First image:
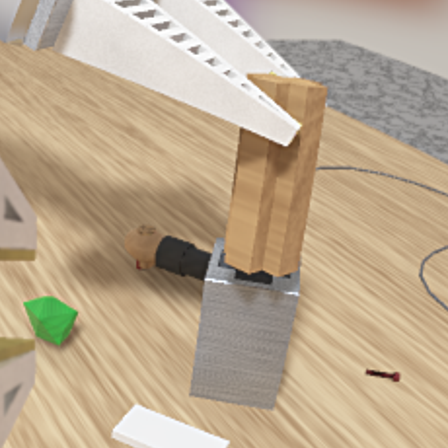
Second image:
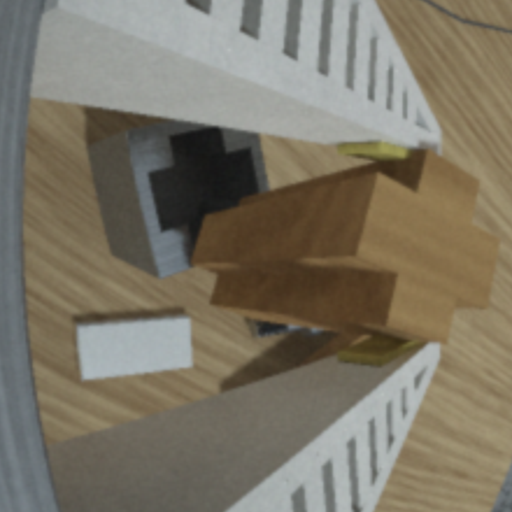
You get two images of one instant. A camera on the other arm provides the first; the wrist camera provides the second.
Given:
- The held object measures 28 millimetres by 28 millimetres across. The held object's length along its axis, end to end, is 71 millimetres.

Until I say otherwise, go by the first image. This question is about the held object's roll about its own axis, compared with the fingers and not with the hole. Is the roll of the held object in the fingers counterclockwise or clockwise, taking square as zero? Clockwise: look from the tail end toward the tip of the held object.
clockwise
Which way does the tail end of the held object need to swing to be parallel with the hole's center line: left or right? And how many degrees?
0 degrees
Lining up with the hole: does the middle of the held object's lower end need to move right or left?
left
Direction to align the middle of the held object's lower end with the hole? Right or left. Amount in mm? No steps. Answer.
left, 2 mm
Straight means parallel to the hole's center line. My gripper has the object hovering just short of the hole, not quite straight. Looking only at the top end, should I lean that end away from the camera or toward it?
Toward the camera.
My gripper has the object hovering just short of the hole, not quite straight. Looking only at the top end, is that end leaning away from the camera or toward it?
Away from the camera.
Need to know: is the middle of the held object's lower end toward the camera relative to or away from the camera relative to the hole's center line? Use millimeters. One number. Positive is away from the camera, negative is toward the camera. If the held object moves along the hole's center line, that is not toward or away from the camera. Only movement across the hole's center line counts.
-19
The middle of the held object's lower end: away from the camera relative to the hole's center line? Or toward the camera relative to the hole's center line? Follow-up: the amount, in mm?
toward, 19 mm
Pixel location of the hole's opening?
(255, 263)
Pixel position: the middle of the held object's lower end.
(260, 261)
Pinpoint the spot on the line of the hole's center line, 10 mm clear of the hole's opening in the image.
(259, 242)
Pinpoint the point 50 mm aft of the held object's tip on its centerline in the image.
(279, 135)
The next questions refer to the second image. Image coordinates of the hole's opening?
(206, 187)
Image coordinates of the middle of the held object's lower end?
(245, 258)
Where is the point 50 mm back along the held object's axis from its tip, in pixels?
(358, 252)
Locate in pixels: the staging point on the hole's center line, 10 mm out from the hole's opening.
(221, 187)
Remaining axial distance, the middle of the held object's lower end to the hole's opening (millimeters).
12 mm
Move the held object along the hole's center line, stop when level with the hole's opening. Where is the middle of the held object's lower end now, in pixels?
(227, 254)
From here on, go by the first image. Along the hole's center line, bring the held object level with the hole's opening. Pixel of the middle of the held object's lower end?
(255, 286)
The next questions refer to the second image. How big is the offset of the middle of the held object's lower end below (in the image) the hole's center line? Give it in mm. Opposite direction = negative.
17
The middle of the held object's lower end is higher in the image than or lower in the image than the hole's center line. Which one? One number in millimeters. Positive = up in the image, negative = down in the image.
-17
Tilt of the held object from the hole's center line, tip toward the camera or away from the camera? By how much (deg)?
away, 3 degrees
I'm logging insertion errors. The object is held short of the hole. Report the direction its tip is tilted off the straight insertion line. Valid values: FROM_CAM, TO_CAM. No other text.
FROM_CAM
